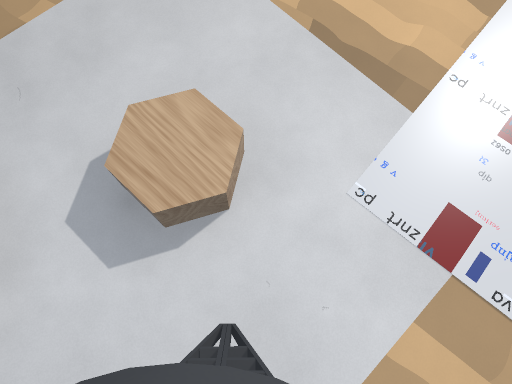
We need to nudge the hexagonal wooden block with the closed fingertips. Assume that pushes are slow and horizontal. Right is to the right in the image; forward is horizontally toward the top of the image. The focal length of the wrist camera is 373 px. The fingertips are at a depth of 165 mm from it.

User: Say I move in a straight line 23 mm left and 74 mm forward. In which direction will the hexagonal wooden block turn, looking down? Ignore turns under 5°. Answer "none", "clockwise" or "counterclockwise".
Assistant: none

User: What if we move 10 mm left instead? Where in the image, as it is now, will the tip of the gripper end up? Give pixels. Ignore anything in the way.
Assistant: (204, 328)
